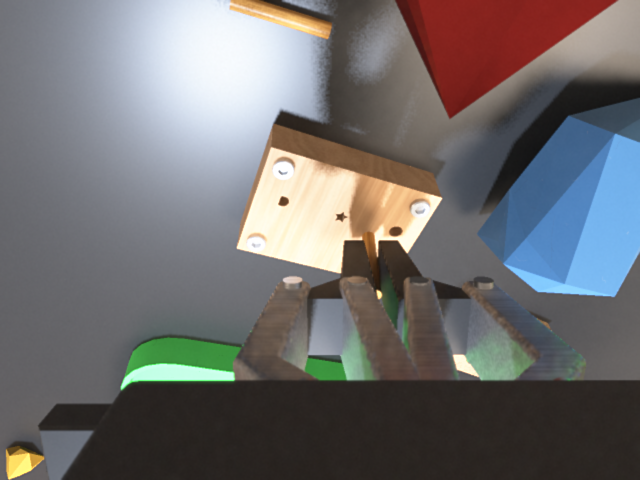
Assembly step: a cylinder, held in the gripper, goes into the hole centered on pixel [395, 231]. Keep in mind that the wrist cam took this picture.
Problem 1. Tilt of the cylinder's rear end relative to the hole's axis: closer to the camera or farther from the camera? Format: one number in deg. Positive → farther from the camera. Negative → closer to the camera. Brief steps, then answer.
Tip at (368, 236)
10 mm back along its center line: (370, 256)
If it were straight, that would be at (371, 256)
The difference has a component of 0.6 px closer to the camera
At about 2.25 px/mm, that's 0.6 / 2.25 = 0.3 mm
Its rear end leans asin(0.3 / 10) = 2° that way, so its tip points farther from the camera
Answer: -2
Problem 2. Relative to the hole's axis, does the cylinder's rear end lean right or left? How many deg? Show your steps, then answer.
Tip at (368, 236)
10 mm back along its center line: (370, 256)
If it were straight, that would be at (371, 256)
The difference has a component of 1.2 px left
At about 3.09 px/mm, that's 1.2 / 3.09 = 0.4 mm
Its rear end leans asin(0.4 / 10) = 2° that way, so its tip points right
Answer: Left, 2 deg
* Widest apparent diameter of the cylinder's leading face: 13 px
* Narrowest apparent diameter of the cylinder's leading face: 10 px
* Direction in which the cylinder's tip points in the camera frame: [0.00, -0.64, 0.77]
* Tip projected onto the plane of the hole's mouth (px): (367, 232)
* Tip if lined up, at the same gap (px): (396, 235)
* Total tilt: 3 deg
